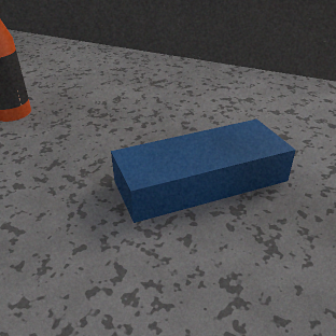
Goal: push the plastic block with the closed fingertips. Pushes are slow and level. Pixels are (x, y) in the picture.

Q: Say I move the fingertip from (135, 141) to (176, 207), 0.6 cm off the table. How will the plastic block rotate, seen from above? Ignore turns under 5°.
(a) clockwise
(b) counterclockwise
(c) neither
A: b

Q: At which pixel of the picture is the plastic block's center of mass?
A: (200, 166)
